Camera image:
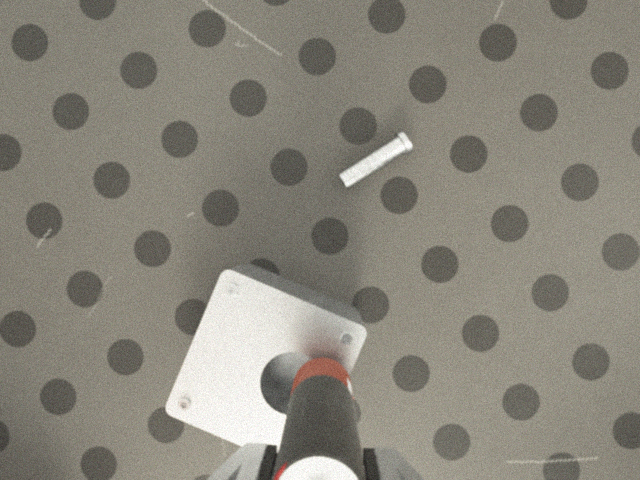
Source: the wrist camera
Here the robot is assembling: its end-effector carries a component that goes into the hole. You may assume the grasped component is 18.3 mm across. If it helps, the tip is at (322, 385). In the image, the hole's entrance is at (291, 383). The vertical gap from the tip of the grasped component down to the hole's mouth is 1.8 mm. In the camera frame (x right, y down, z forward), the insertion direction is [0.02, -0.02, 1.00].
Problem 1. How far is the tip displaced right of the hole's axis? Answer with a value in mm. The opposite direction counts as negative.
9.8
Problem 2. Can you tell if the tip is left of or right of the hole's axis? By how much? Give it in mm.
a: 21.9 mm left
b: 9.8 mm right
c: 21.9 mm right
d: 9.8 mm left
b
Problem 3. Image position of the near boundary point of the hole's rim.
(295, 352)
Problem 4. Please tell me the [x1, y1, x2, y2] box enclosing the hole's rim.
[259, 351, 323, 415]
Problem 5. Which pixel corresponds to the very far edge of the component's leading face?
(318, 414)
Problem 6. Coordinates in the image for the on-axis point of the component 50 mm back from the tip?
(319, 462)
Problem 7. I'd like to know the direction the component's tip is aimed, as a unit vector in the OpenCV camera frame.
[0.02, -0.02, 1.00]
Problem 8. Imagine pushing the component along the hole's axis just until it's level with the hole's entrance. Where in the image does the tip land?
(322, 384)
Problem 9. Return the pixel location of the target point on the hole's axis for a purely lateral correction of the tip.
(291, 385)
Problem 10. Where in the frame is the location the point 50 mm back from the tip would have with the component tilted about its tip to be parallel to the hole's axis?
(319, 462)
